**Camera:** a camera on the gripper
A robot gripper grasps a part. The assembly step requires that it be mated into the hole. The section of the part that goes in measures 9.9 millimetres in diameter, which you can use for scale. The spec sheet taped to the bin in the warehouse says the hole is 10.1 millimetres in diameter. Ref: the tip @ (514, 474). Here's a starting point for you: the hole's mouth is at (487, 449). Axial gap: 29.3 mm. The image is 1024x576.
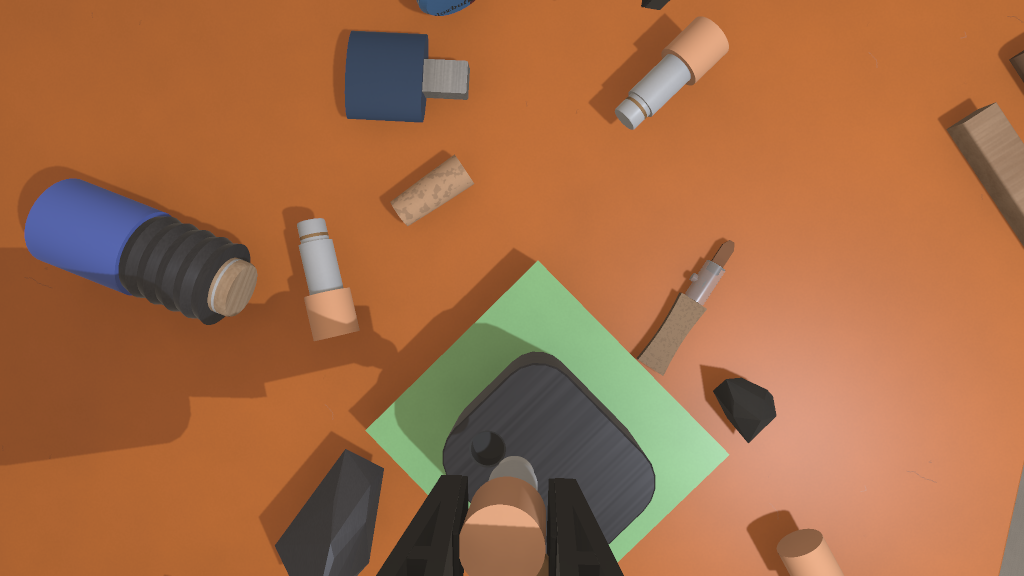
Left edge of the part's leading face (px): (496, 474)
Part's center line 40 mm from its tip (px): (502, 542)
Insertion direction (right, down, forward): [0.03, 0.00, 1.00]
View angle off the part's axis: 18°
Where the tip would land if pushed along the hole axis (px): (517, 445)
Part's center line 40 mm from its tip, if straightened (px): (509, 538)
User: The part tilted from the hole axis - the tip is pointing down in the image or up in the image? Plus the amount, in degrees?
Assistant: Up, 1°
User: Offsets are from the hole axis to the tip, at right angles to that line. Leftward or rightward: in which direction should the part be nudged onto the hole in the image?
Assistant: Leftward
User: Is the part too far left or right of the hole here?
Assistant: right
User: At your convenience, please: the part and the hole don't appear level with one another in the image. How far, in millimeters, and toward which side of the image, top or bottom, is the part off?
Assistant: Toward the top, 1 mm
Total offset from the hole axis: 9 mm
